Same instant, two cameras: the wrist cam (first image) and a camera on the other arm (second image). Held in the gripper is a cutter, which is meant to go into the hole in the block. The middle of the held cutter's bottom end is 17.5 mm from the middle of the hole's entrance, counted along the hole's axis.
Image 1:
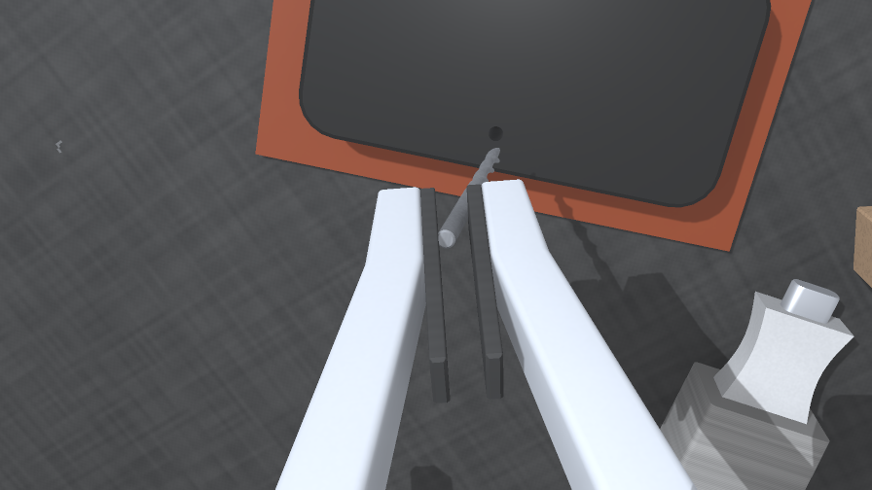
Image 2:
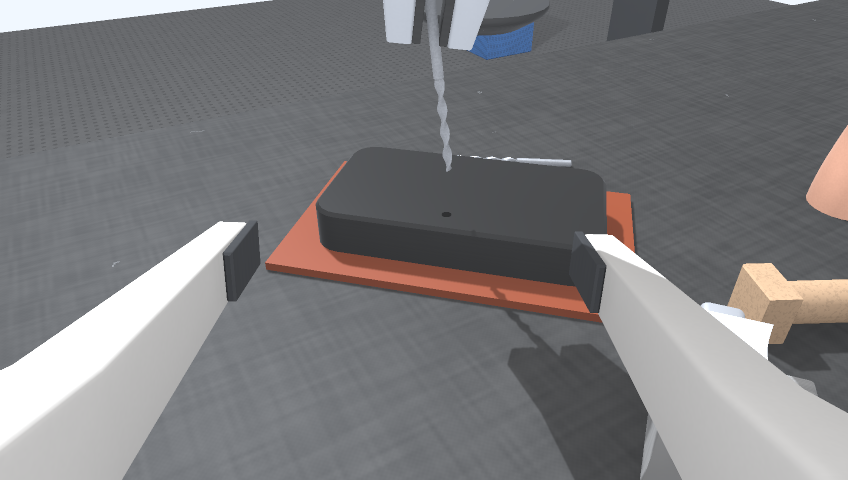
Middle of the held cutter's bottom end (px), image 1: (495, 153)
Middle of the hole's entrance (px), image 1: (495, 133)
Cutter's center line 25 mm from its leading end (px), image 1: (476, 186)
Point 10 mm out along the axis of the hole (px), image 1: (494, 143)
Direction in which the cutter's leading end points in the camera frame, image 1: [0.21, -0.34, 0.92]
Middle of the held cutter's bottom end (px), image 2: (448, 169)
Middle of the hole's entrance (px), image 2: (446, 214)
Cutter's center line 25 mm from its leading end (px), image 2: (440, 95)
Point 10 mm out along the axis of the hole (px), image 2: (447, 188)
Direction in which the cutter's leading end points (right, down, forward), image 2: [0.12, 0.82, 0.57]
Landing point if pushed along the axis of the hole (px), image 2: (447, 215)
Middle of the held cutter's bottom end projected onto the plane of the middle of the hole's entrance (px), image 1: (497, 135)

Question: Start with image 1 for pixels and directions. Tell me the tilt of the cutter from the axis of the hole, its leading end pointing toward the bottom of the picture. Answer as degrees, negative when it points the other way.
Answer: -1

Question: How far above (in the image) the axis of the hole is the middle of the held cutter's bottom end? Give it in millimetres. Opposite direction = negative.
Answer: 0

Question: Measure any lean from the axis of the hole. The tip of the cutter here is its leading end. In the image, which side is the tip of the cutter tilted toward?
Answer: Right

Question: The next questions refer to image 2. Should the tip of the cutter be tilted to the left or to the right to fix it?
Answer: The tip should be tilted to the left.

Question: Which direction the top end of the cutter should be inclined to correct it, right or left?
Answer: It should be inclined to the right.
